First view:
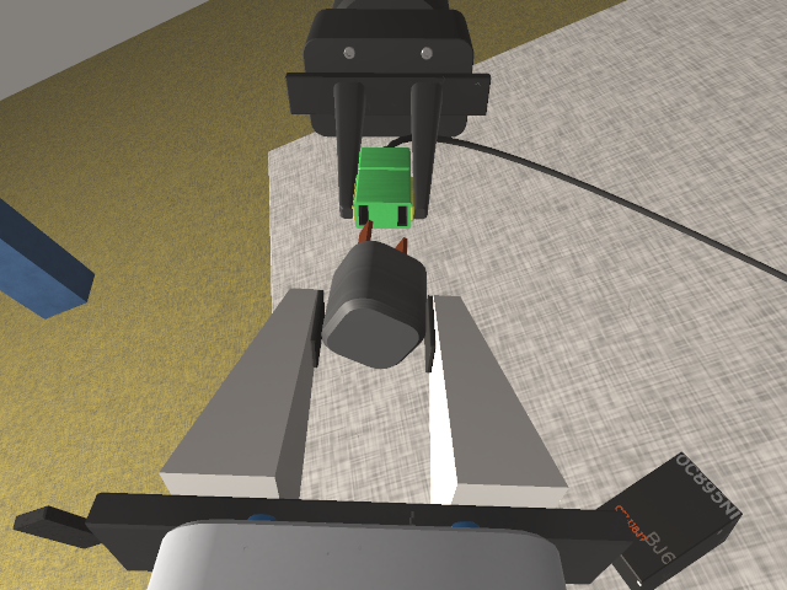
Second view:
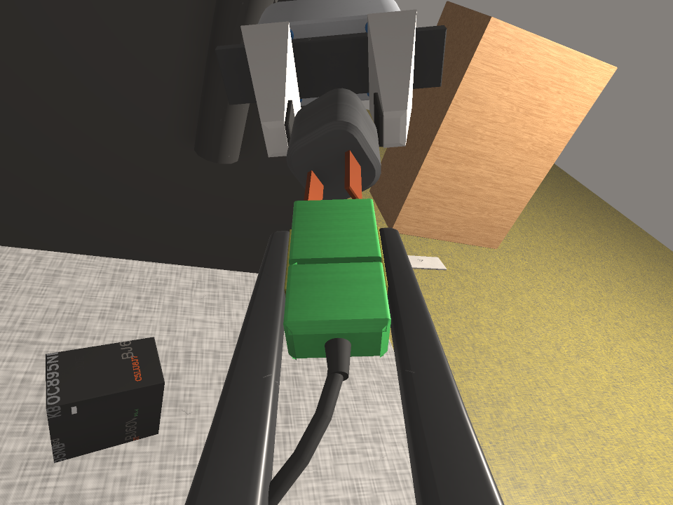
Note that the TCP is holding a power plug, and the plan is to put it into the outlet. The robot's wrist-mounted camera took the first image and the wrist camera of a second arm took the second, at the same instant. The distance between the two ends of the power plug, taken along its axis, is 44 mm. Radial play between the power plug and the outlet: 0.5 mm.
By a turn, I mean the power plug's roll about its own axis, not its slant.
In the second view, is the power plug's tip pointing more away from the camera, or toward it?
Toward
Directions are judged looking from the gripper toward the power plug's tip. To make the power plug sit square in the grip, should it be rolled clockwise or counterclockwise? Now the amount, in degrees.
Counterclockwise, 27.2°
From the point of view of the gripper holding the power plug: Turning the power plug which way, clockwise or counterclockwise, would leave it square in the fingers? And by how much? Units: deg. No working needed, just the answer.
Counterclockwise, 27.2°
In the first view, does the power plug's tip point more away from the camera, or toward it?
Away
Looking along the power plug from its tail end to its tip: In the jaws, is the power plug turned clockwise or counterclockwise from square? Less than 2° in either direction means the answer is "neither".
Clockwise
